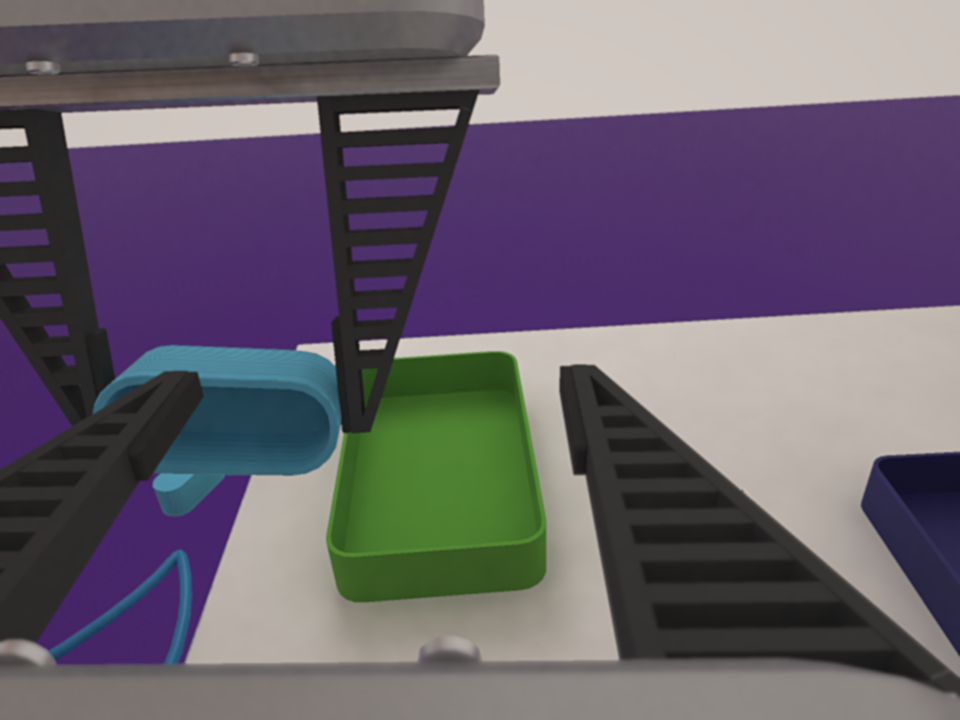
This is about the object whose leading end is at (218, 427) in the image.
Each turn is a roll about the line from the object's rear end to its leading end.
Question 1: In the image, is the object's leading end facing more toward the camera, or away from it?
Toward
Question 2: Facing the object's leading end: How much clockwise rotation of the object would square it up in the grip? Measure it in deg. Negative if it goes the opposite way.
-7
